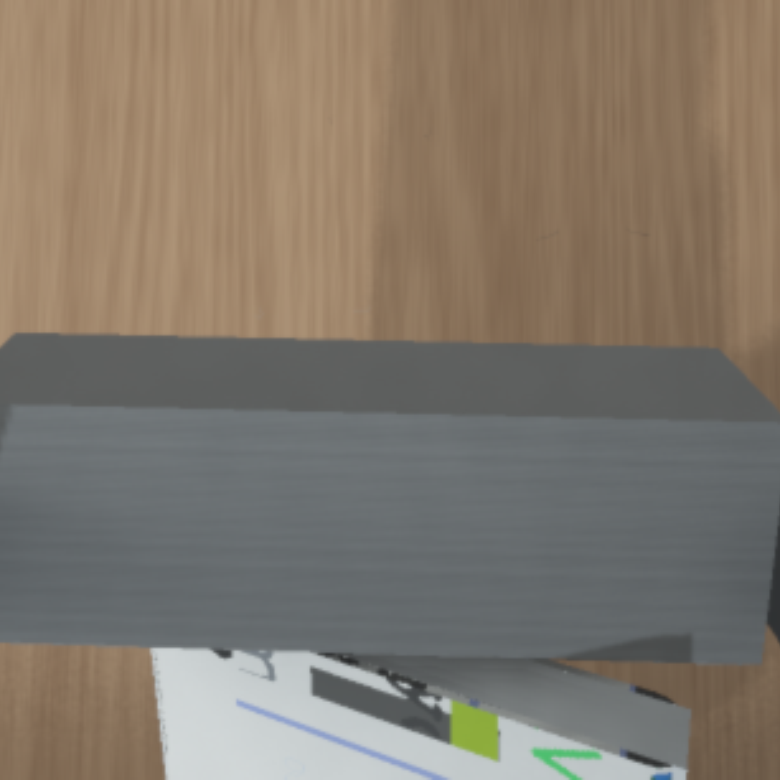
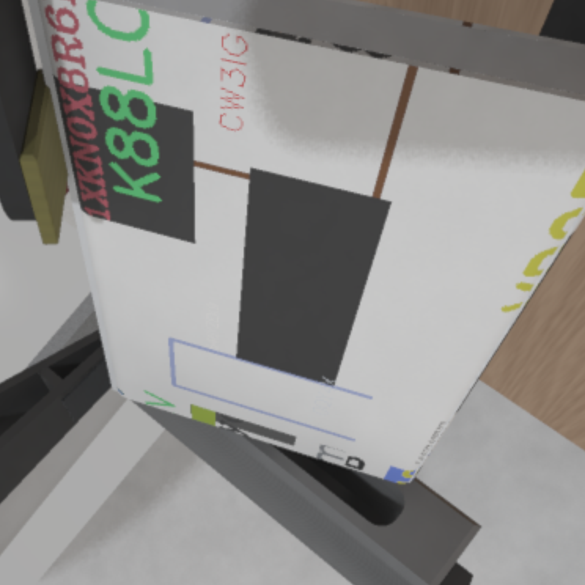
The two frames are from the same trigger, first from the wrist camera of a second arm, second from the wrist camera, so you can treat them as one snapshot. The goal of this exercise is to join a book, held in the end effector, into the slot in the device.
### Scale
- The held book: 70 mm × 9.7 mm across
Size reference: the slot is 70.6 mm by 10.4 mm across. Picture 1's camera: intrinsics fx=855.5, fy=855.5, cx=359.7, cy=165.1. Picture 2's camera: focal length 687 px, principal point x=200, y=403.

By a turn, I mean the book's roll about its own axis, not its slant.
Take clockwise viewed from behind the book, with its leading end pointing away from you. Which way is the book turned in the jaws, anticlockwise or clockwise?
Clockwise
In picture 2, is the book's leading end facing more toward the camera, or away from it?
Away
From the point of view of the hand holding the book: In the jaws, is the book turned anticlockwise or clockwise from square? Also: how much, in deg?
20° clockwise
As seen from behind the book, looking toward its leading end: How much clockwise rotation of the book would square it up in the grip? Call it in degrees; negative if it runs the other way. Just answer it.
-20
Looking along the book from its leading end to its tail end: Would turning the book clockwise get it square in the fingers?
Yes
